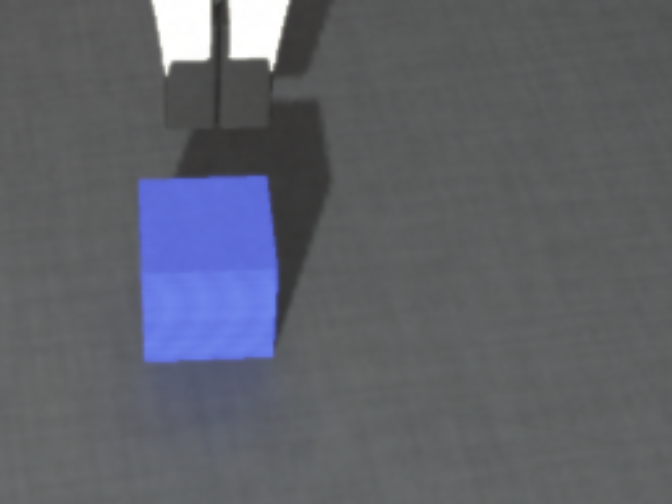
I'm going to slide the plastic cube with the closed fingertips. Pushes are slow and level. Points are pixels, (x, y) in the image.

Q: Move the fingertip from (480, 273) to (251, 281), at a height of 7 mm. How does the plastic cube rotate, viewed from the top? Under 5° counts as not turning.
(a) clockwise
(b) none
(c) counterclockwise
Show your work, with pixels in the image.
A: In the image, it goes mostly left.
The center of mass is at (205, 268). Projected to the push's height, it's at (205, 283).
The push's line passes through the center of mass.
Pushing left, through the center of mass, slides it with almost no turn.
Answer: b
